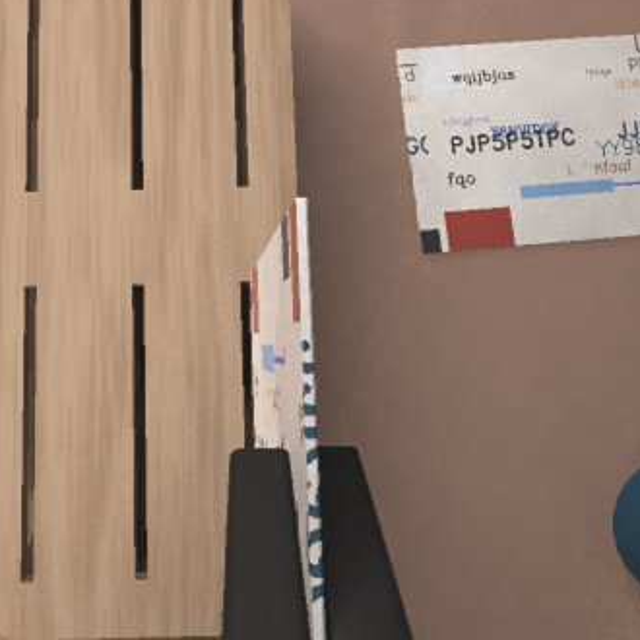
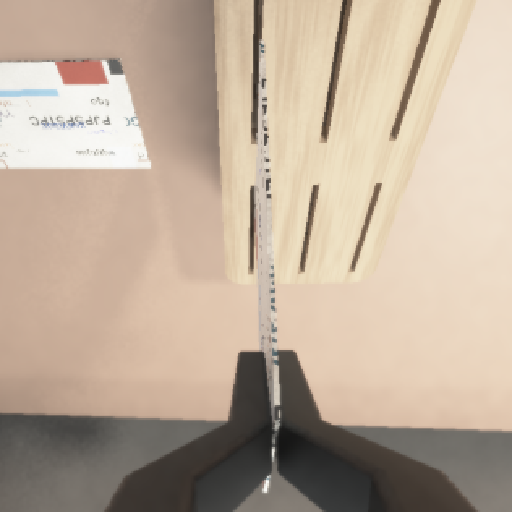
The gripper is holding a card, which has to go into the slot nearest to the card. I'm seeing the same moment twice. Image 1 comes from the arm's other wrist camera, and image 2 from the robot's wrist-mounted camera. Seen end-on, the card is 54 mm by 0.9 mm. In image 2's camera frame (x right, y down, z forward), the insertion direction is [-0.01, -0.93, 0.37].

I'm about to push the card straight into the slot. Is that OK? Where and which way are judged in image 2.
Yes. It's lined up and straight, so slide it straight in.
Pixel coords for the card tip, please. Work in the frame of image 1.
x=257, y=435
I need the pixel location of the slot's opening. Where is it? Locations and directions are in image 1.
x=250, y=425
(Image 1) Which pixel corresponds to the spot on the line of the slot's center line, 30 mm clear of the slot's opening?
x=258, y=439
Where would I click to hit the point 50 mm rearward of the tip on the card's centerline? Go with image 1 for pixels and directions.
x=280, y=477
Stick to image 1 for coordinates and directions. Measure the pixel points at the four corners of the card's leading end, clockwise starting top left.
x=250, y=283, x=255, y=283, x=265, y=597, x=259, y=597
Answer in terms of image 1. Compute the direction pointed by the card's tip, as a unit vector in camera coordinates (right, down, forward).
[0.00, 0.18, 0.98]
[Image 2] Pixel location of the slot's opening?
x=256, y=67
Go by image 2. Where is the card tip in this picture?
x=258, y=135
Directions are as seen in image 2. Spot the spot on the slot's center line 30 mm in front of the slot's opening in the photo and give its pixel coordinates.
x=259, y=154
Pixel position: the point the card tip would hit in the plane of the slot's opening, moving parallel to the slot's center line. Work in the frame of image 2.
x=256, y=67
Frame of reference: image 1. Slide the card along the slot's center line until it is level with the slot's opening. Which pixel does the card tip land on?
x=250, y=424
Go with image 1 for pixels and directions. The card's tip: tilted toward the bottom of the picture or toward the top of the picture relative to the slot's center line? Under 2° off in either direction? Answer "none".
none
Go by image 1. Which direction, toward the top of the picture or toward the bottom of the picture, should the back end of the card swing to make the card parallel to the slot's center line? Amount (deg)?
Up, 0.3°
